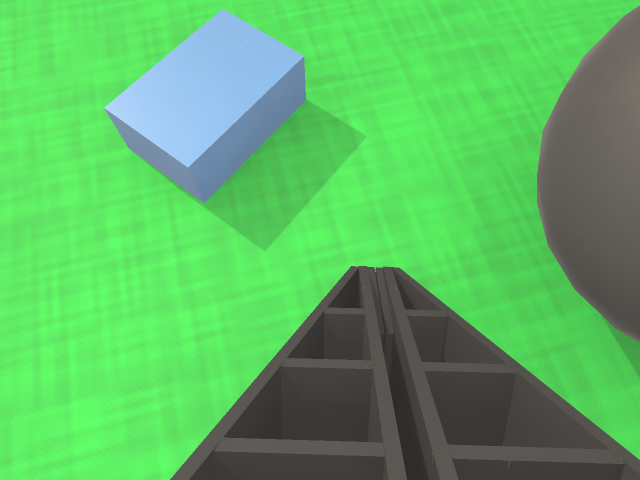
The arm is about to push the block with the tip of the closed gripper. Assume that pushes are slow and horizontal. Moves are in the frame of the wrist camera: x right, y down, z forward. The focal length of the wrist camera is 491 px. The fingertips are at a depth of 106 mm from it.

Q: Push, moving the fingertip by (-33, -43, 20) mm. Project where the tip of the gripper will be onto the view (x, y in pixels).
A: (235, 125)

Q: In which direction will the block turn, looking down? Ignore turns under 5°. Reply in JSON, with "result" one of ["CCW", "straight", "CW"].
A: {"result": "straight"}

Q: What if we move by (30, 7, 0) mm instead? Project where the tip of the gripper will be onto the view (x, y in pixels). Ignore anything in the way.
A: (510, 331)

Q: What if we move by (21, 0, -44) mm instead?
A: (576, 343)

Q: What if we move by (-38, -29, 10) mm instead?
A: (208, 172)
